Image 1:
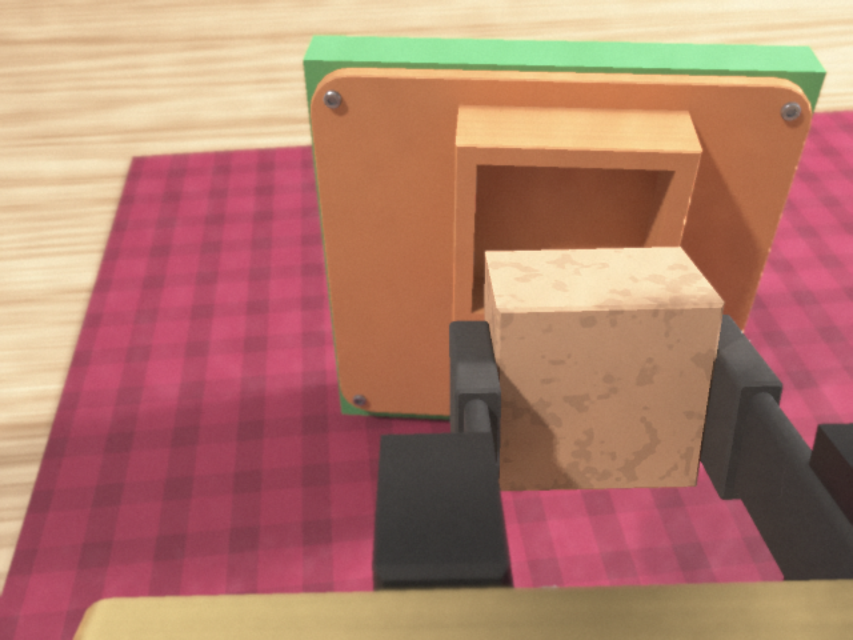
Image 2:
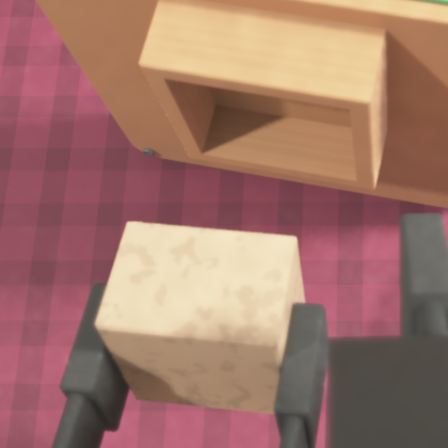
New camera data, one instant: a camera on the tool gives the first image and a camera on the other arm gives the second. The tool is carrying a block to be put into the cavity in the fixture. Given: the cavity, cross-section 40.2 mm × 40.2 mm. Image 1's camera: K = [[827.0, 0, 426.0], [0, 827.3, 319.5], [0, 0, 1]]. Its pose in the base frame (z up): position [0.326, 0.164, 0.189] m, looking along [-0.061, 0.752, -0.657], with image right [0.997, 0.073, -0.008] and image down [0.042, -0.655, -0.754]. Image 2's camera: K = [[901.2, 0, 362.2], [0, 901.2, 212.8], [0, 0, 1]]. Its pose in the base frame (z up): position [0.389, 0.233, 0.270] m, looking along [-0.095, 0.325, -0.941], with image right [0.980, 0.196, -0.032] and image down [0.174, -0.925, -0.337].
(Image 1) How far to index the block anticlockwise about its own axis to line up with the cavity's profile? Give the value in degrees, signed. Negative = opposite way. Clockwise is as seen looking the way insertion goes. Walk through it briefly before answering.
Across its leading end, its midline runs from (487, 336) to (665, 332)
Matched to the cavity, that would run from (487, 335) to (665, 334)
So it's rolled about 1° anticlockwise
Answer: -1
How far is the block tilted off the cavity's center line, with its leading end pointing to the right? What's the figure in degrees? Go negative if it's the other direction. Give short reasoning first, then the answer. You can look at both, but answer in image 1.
Leading end at (576, 334)
20 mm back along its center line: (598, 391)
If it were straight, that would be at (584, 416)
The difference has a component of 16.1 px to the right
At about 6.26 px/mm, that's 16.1 / 6.26 = 2.6 mm
Its tail end leans asin(2.6 / 20) = 7° that way, so its leading end points to the left
Answer: -7
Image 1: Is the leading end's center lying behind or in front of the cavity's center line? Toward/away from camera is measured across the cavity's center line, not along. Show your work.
Image 1: leading end at (576, 334), cavity at (565, 247)
Image 2: leading end at (223, 271), cavity at (268, 134)
Let g be the gap along the axis, d the offset away from image 1's camera, and s the offset to the right in image 1
s ≈ 0.6 mm
In image 1 it looks 16.0 mm out along the axis: 0.59 g + 0.81 d = 16.0
In image 2 it looks 30.5 mm out along the axis: 0.92 g + 0.35 d - 0.15 s = 30.5
Solving: g = 35.6 mm, d = -6.2 mm
Answer: in front
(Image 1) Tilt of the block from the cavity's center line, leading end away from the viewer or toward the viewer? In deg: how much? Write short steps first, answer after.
Leading end at (576, 334)
20 mm back along its center line: (598, 391)
If it were straight, that would be at (584, 416)
The difference has a component of 20.2 px toward the viewer
At about 4.23 px/mm, that's 20.2 / 4.23 = 4.8 mm
Its tail end leans asin(4.8 / 20) = 14° that way, so its leading end points away from the viewer
Answer: 14 degrees away
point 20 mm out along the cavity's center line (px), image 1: (570, 306)
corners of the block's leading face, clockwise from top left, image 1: (488, 253), (675, 248), (656, 408), (486, 412)
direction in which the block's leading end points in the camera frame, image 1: [-0.01, -0.44, 0.90]
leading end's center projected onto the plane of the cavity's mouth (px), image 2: (262, 122)
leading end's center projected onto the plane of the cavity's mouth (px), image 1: (566, 224)
